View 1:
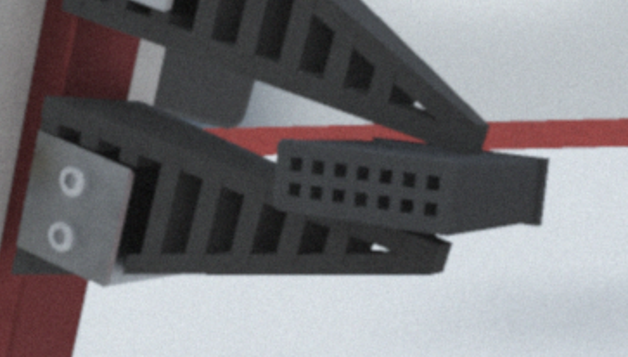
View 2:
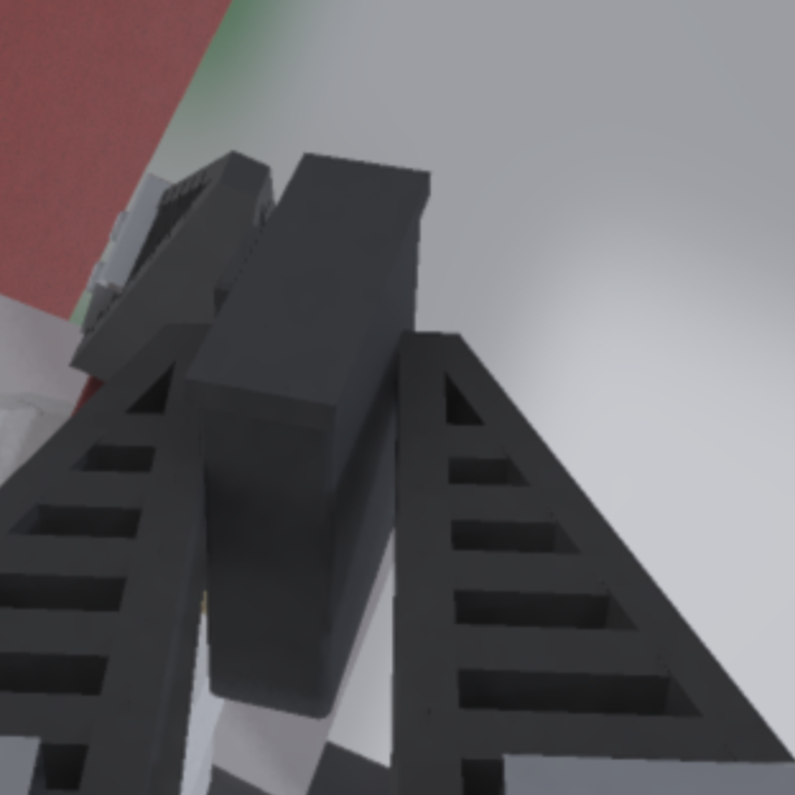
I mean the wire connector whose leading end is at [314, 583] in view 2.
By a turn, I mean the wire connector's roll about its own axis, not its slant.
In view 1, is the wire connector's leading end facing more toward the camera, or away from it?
toward
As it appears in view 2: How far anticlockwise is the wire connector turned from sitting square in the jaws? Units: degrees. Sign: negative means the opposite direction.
-13
